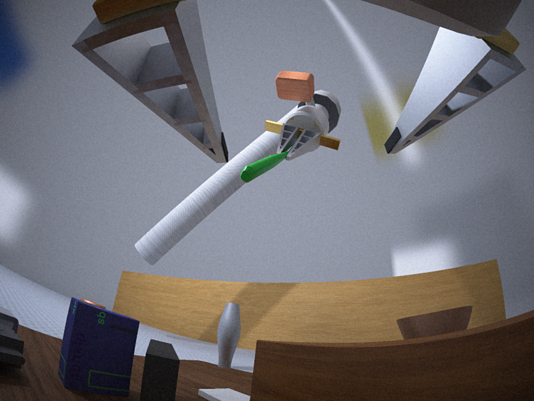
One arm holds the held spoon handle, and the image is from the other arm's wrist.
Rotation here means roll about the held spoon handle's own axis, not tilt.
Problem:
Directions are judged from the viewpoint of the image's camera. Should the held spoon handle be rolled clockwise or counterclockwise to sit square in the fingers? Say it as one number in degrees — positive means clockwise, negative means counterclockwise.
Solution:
-17
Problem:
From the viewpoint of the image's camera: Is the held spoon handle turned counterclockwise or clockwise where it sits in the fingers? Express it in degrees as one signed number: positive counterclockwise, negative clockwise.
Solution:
-17
